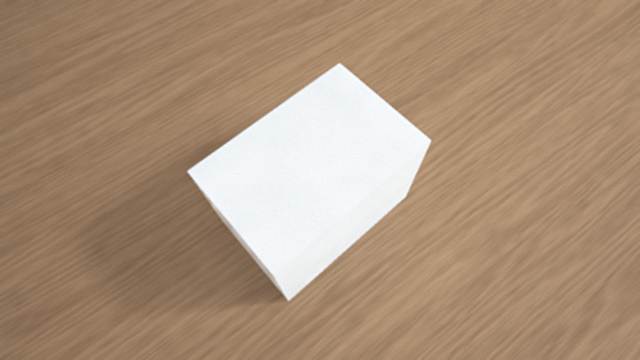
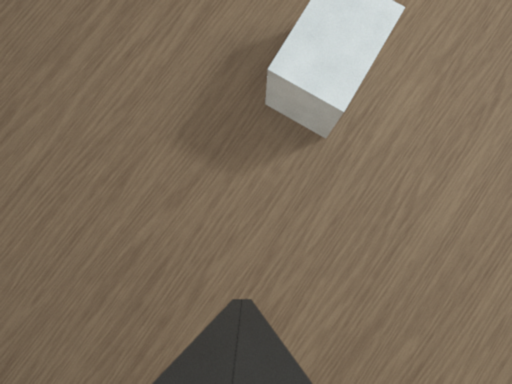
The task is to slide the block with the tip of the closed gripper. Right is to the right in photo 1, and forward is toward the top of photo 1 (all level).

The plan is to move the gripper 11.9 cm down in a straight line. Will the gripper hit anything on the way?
Yes.
